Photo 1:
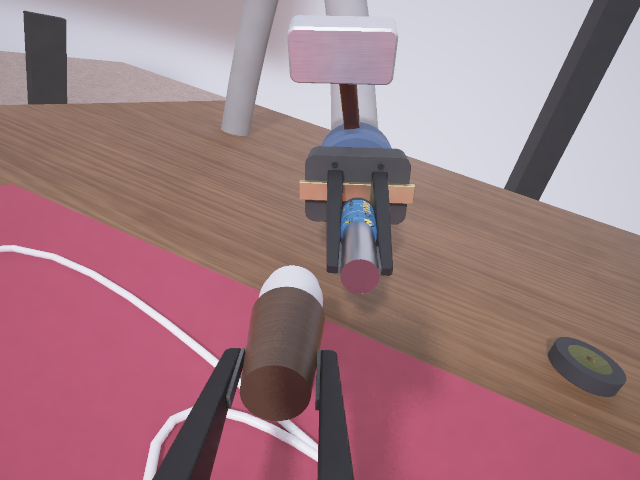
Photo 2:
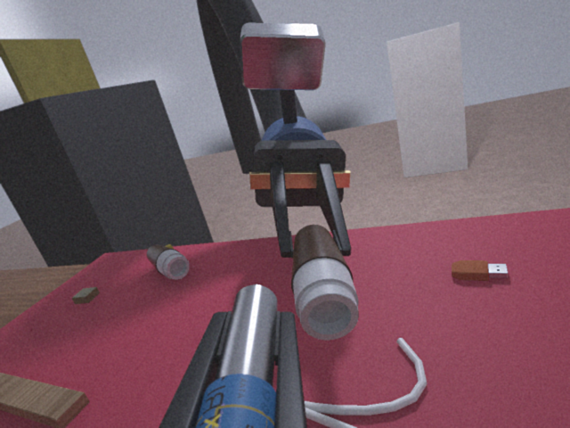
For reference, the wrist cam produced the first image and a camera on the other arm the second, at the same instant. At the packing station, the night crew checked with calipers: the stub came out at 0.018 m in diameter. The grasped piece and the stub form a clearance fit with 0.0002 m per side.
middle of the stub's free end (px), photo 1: x=359, y=276
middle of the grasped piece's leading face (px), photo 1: x=292, y=289
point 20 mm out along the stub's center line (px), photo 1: x=360, y=300
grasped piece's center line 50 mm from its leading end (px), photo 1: x=281, y=358
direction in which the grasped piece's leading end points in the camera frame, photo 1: [0.00, -0.38, 0.92]
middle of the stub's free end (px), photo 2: x=255, y=303
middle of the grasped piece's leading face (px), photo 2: x=329, y=317
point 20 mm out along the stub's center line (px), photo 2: x=259, y=277
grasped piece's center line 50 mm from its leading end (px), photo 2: x=316, y=256
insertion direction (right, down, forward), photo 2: [0.00, 0.38, -0.92]
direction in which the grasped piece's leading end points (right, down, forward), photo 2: [0.05, 0.42, -0.91]
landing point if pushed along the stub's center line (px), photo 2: x=329, y=319
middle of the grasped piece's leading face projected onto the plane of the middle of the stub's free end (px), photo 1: x=293, y=288
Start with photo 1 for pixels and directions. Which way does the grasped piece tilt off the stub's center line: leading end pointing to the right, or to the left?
left
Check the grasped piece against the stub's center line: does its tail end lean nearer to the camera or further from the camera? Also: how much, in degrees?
nearer, 3°
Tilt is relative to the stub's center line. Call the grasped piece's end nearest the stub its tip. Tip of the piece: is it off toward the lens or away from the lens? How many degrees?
Away from the lens, 3°
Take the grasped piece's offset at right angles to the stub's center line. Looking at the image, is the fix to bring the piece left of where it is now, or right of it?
The fix is to bring it right.
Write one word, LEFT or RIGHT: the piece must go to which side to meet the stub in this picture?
RIGHT
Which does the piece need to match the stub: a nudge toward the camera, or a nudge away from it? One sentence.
It needs a nudge toward the camera.
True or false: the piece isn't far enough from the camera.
False
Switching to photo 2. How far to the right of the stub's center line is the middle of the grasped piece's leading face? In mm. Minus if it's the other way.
31
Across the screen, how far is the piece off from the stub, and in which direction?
31 mm to the right
